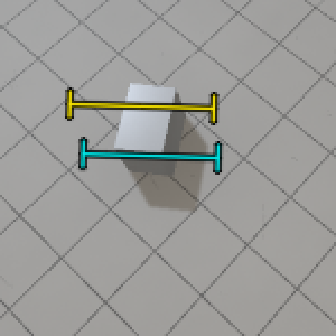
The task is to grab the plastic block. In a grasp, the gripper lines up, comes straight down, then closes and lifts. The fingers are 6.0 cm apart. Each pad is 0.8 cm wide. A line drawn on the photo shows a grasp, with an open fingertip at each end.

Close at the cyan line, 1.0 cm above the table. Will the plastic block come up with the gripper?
Yes.
